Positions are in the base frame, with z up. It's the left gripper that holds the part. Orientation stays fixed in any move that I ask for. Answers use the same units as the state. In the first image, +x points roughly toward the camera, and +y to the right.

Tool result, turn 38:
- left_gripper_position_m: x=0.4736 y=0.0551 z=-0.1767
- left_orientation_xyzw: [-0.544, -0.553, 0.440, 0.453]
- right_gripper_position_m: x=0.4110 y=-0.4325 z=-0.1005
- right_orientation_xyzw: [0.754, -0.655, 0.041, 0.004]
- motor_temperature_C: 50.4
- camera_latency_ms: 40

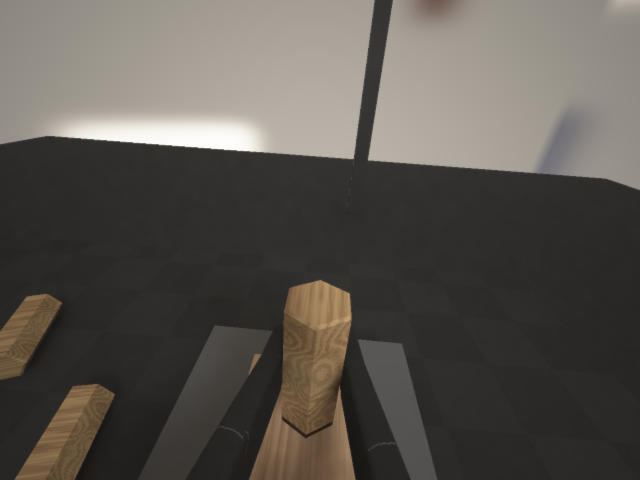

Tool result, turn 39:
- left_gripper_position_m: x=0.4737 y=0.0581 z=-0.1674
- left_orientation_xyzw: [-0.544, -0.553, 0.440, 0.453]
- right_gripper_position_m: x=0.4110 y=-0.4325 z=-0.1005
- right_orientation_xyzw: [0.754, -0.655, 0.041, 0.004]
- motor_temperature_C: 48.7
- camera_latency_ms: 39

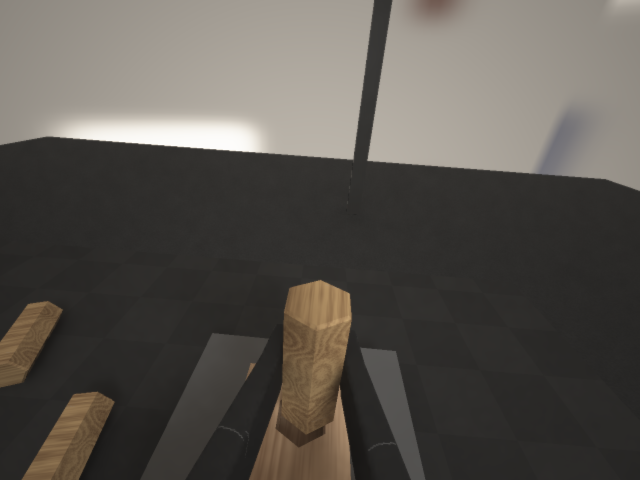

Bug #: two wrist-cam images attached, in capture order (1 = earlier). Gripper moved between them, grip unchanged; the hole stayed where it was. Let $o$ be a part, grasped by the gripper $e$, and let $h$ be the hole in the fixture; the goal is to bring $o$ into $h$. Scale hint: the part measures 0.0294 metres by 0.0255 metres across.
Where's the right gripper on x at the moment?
0.4110

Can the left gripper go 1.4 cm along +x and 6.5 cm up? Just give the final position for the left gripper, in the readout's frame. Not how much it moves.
x=0.4877 y=0.0581 z=-0.1024

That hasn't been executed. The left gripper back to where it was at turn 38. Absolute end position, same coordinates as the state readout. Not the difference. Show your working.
Now at x=0.4737 y=0.0581 z=-0.1674
Move by x=-0.0001 y=-0.0030 z=-0.0093
x: 0.4737 - 0.0001 = 0.4736
y: 0.0581 - 0.0030 = 0.0551
z: -0.1674 - 0.0093 = -0.1767
So: x=0.4736 y=0.0551 z=-0.1767
